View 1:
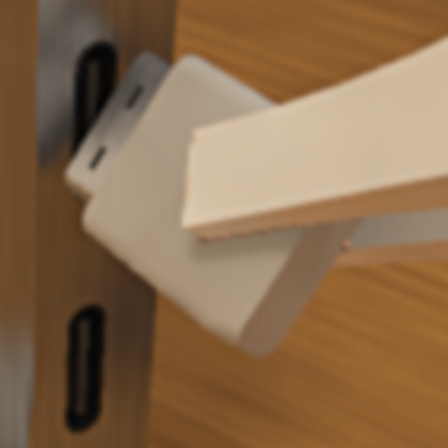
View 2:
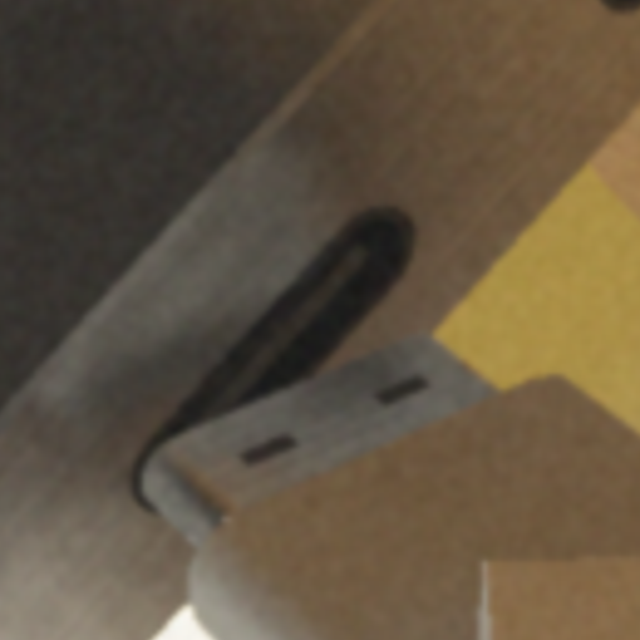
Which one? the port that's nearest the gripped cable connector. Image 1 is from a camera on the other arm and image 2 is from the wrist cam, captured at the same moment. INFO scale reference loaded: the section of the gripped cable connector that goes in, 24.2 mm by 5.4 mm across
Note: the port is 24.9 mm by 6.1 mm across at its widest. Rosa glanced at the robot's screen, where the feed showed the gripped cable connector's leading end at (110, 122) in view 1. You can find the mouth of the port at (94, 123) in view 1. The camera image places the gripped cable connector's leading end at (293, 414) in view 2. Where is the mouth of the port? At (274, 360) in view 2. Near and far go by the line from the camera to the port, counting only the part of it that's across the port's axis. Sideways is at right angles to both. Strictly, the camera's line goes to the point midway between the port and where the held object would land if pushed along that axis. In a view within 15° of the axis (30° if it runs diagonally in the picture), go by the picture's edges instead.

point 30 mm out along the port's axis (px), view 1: (207, 199)
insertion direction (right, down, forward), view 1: [-0.54, -0.50, 0.68]
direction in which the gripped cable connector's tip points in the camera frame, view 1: [-0.53, -0.51, 0.67]
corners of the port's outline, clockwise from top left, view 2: (375, 204), (415, 248), (175, 513), (128, 476)
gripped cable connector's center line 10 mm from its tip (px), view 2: (384, 494)
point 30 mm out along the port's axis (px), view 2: (554, 610)
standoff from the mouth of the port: 5 mm
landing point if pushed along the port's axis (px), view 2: (256, 380)
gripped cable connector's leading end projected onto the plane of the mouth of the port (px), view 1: (94, 112)

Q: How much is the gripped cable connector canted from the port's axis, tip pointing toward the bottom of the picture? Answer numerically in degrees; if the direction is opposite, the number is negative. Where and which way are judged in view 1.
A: -1.1

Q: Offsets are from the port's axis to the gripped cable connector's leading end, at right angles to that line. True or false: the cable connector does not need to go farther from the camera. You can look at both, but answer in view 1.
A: False

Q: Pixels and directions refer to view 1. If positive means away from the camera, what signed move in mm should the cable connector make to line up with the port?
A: +1 mm

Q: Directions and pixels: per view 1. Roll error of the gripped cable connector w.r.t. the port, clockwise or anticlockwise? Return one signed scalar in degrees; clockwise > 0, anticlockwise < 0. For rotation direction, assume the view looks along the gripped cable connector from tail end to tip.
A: 35.6

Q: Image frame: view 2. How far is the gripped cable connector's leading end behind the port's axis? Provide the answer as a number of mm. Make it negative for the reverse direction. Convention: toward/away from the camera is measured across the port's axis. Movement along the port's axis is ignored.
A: 0
